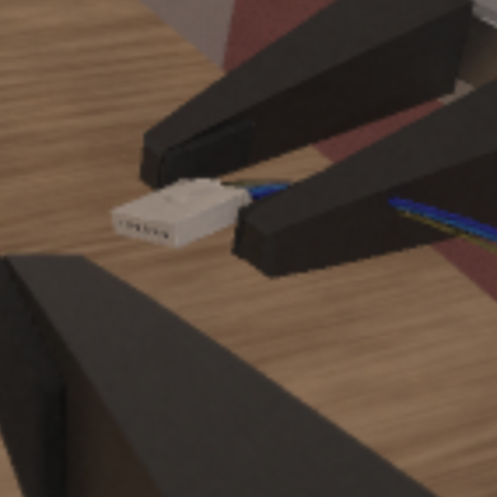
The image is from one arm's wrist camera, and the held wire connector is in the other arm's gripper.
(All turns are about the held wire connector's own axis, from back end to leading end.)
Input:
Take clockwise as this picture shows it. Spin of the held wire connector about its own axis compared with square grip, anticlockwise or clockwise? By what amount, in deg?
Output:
Anticlockwise, 27°
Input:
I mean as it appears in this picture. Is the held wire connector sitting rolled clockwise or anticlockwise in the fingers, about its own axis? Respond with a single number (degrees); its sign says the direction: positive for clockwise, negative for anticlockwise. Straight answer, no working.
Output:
-27
